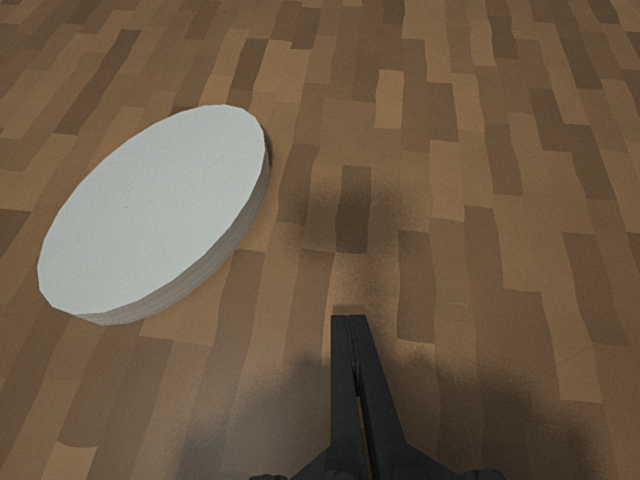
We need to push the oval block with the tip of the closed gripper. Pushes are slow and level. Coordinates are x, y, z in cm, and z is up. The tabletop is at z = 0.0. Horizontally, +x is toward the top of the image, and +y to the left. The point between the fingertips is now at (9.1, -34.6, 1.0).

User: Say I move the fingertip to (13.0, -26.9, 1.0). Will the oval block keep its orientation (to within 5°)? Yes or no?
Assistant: No
